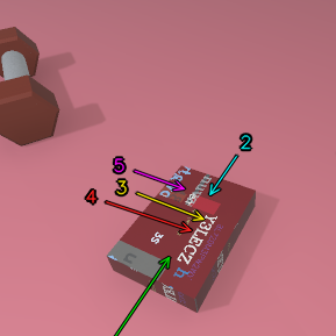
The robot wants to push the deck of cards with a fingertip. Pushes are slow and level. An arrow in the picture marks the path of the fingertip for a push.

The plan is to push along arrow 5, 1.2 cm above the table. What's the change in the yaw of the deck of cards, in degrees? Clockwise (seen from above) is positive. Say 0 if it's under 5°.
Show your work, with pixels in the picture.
The push goes from [134, 171] to [183, 188].
In the picture, it goes mostly right.
The center of mass is at [188, 228].
The push's line passes above the center of mass.
Pushing right, above the center of mass, turns it clockwise.
Answer: 14
